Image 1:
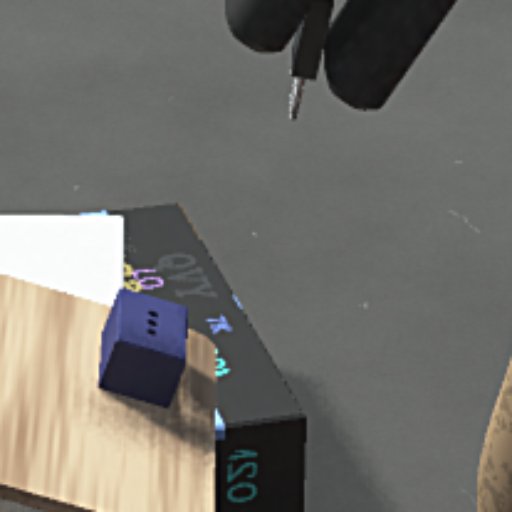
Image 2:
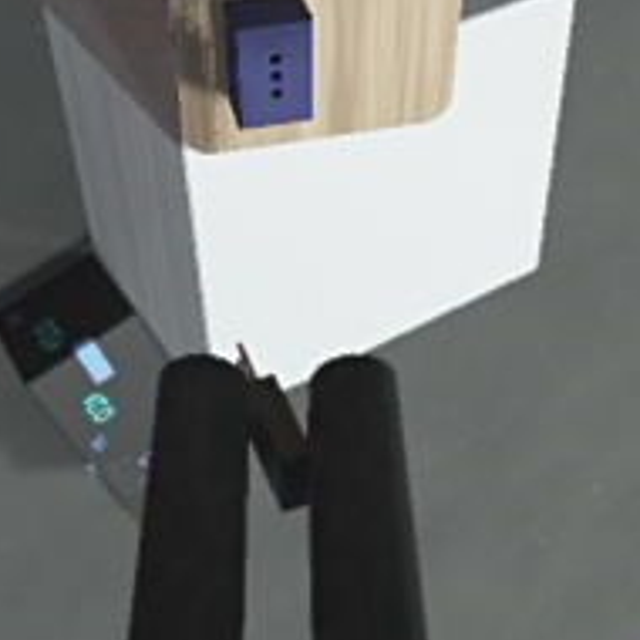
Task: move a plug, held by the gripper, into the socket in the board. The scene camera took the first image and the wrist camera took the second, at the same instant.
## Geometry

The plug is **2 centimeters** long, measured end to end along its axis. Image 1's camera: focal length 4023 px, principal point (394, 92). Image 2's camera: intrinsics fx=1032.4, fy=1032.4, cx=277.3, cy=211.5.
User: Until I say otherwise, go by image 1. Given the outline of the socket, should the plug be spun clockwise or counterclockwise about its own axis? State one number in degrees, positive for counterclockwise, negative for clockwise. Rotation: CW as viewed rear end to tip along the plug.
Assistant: 1

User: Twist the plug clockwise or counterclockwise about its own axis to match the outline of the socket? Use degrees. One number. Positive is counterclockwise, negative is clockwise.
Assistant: 1

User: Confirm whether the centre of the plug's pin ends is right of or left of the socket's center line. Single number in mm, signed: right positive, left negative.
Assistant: 7.4

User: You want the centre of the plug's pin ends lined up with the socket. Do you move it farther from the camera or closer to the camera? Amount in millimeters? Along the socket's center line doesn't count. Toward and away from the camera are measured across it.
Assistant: 23.5 mm closer

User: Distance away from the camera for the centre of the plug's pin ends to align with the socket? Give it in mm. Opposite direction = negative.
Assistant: -23.5

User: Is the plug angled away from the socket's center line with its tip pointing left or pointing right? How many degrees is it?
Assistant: 7° right

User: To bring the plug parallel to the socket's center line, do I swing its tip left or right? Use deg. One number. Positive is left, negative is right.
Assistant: 7
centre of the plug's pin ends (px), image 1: (292, 110)
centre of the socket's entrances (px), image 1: (153, 322)
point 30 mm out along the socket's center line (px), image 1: (223, 138)
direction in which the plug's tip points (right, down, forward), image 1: [-0.22, 0.88, 0.42]
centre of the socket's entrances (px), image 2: (276, 76)
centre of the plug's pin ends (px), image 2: (239, 359)
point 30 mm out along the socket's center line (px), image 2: (339, 215)
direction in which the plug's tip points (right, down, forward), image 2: [-0.34, -0.57, 0.75]
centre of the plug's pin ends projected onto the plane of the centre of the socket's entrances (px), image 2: (202, 225)
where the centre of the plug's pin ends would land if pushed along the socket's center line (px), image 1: (230, 269)

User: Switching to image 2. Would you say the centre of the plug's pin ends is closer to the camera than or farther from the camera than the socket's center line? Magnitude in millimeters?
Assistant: 18.8 mm farther

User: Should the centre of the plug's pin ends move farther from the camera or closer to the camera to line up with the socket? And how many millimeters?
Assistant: 18.8 mm closer
